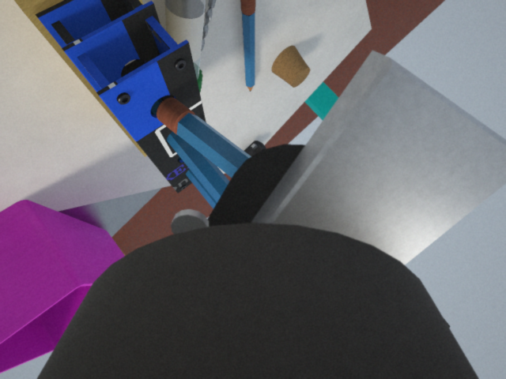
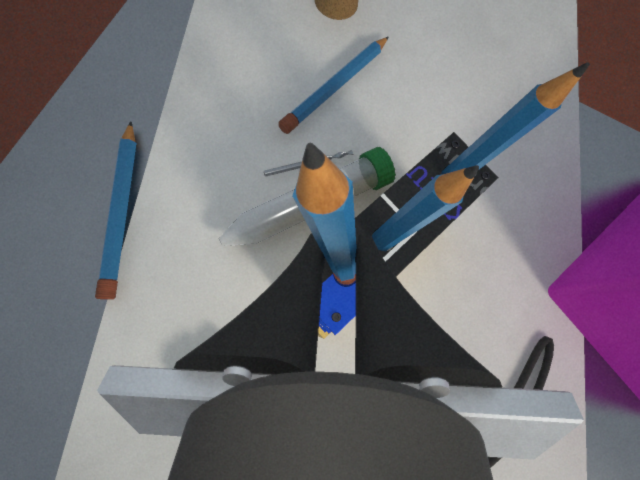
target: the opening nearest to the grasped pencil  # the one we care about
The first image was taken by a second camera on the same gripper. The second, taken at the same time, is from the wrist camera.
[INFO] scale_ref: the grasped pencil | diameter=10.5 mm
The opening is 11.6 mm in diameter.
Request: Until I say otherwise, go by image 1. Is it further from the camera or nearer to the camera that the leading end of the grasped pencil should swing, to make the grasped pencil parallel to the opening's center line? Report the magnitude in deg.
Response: 8 degrees nearer
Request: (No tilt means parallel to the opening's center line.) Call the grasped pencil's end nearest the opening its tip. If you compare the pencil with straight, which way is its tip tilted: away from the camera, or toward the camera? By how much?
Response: Away from the camera, 8 degrees
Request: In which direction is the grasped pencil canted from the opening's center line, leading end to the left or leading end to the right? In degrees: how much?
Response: 11 degrees left
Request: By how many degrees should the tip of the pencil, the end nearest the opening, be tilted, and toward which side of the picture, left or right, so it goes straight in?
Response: 11° to the right
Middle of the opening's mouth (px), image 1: [164, 106]
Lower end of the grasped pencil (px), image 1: [166, 108]
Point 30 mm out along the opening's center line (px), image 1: [211, 164]
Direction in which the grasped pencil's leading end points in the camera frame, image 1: [-0.76, -0.60, 0.27]
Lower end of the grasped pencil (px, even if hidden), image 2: [346, 273]
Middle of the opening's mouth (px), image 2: [345, 273]
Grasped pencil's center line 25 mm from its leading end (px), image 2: [343, 263]
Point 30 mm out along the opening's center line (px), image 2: [360, 263]
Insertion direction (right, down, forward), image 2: [-0.13, 0.21, 0.97]
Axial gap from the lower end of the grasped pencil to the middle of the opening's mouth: 1.1 mm
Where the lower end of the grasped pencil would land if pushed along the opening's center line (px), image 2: [345, 273]
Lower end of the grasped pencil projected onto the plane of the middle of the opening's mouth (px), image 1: [164, 106]
